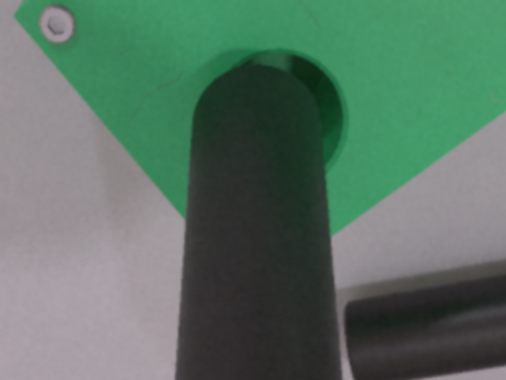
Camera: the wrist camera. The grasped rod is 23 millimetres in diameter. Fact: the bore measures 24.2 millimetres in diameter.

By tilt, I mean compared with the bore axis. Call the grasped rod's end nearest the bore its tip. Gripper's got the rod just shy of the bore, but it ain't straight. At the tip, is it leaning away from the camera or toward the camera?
Toward
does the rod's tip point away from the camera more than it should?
no
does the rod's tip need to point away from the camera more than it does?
yes
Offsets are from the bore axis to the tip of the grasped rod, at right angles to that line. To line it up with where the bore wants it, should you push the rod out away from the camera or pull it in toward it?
Push out
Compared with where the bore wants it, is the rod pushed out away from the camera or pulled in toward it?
Pulled in
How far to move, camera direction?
2.3 mm away from the camera.
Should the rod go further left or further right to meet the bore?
right
